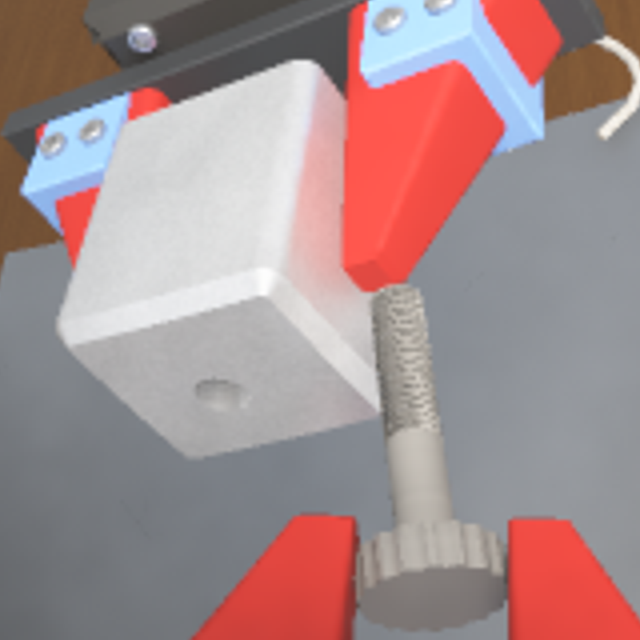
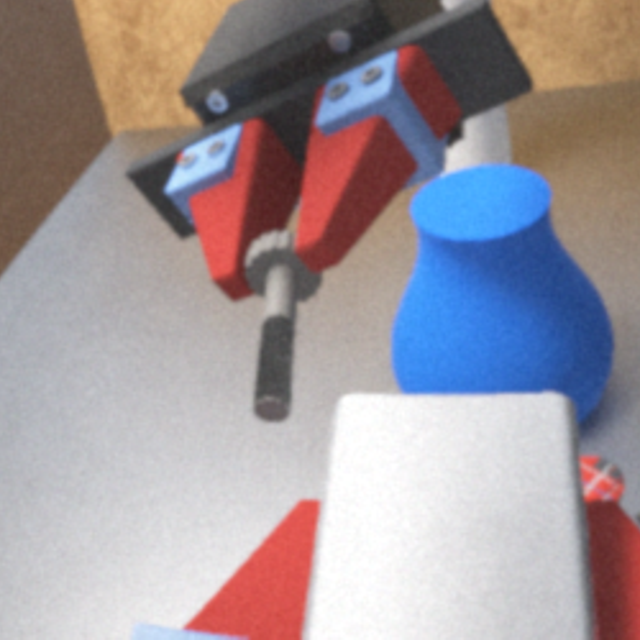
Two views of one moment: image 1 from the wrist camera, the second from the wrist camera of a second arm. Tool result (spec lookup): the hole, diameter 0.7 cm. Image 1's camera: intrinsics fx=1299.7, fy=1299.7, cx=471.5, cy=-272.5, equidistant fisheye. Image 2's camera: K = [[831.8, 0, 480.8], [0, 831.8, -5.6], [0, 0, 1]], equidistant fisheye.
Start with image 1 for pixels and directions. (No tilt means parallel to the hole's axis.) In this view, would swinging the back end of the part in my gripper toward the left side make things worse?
No
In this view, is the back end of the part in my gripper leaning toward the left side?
No
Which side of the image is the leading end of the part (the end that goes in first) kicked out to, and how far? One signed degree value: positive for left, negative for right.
8.3°
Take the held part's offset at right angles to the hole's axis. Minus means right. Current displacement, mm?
-18.7 mm
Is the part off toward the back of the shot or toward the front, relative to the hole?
Toward the front
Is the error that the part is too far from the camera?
No
